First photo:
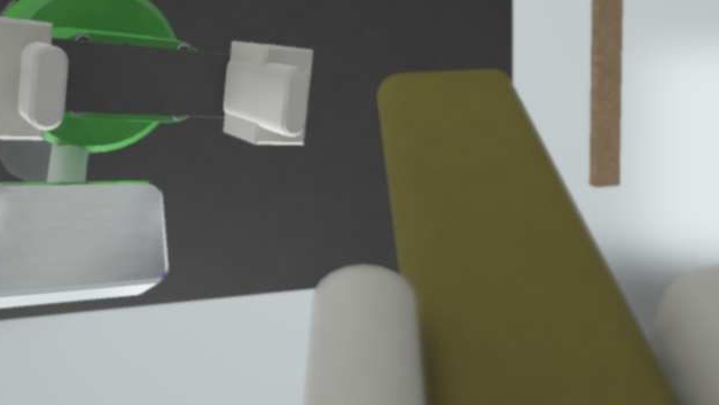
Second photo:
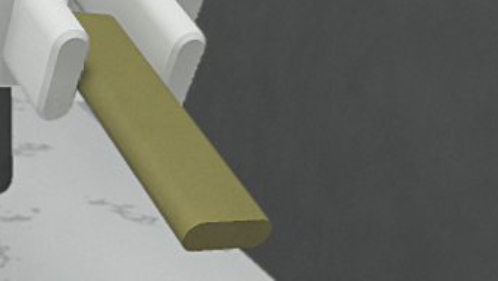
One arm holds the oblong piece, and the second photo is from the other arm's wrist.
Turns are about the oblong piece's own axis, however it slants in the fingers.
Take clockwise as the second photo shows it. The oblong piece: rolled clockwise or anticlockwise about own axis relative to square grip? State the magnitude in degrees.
2° clockwise
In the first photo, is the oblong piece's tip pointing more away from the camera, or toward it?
away
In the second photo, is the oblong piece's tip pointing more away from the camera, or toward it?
toward
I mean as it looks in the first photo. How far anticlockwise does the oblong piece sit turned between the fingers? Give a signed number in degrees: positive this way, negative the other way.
+2
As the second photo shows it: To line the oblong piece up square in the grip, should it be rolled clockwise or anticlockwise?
anticlockwise
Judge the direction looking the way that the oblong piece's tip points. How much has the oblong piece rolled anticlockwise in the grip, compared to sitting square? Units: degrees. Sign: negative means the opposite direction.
+2
